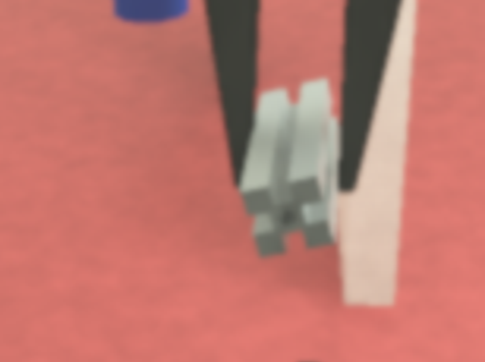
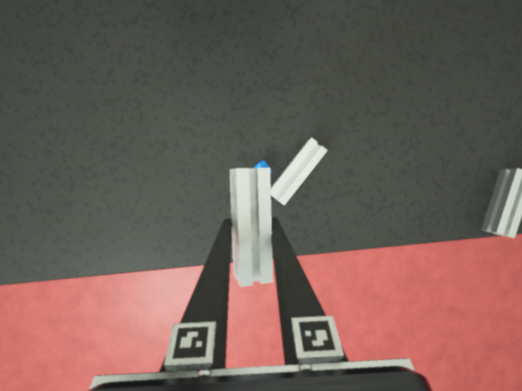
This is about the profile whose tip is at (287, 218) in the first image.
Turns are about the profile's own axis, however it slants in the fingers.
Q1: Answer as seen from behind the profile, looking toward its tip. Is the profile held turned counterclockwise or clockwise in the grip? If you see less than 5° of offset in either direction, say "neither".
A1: clockwise
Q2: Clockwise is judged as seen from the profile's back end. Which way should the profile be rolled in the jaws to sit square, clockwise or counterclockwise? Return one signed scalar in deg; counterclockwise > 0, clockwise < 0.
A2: 14
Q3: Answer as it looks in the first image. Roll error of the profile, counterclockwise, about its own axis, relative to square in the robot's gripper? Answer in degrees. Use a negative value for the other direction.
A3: 14
